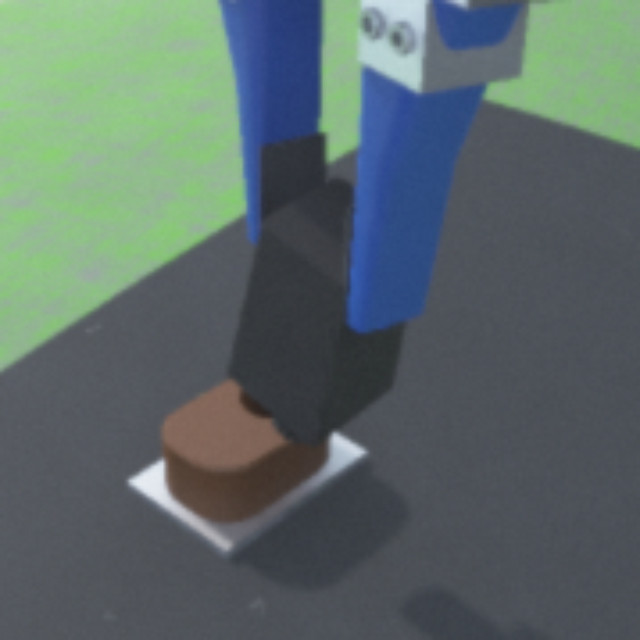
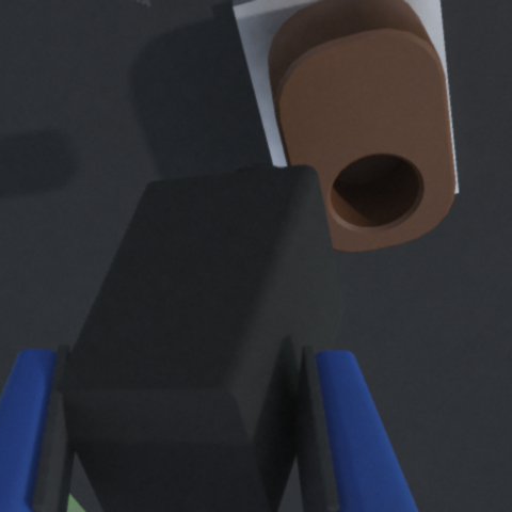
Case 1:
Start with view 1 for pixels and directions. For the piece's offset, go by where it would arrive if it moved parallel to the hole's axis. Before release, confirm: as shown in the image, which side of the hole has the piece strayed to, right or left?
Right

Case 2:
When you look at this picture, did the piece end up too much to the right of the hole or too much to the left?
right

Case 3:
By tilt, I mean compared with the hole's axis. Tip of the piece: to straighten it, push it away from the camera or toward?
Toward

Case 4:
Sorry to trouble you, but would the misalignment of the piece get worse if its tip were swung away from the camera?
Yes

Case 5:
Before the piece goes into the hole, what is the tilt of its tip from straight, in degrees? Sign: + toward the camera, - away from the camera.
-14°

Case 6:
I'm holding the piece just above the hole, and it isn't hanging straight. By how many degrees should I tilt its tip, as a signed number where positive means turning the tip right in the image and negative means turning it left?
6°

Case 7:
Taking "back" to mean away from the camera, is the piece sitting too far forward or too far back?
too far forward

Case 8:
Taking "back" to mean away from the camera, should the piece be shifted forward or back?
back

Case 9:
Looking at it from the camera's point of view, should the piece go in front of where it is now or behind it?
behind
